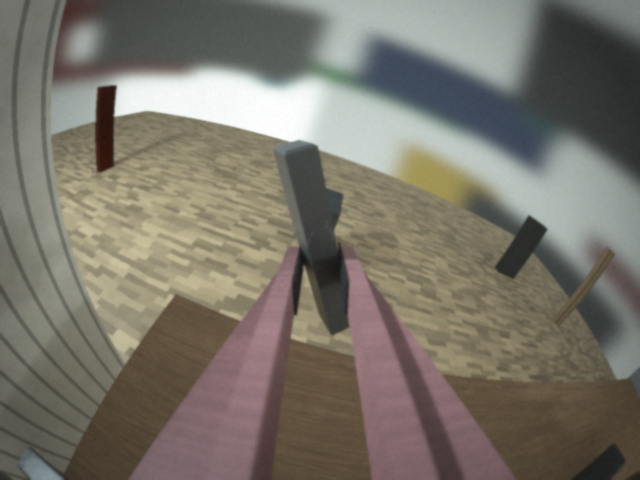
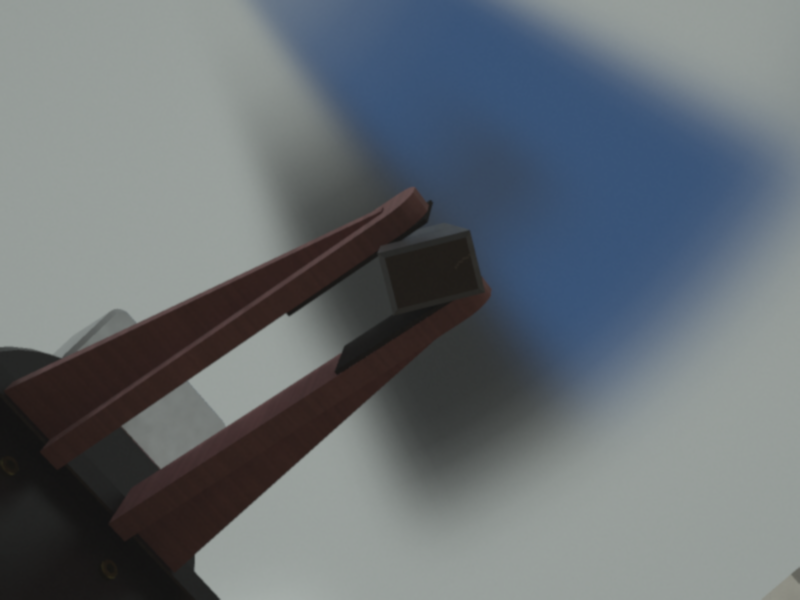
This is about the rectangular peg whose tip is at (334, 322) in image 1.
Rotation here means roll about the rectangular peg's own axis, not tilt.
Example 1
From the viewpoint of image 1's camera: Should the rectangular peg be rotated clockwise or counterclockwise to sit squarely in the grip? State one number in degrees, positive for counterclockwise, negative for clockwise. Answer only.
-23.3
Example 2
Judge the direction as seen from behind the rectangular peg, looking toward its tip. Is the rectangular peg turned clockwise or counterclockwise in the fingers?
Counterclockwise
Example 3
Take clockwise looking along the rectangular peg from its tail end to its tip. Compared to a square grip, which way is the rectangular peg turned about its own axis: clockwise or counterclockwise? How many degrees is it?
Counterclockwise, 23.3 degrees
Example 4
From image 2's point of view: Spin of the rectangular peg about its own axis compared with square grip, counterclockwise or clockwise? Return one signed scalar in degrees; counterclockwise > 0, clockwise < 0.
-23.3
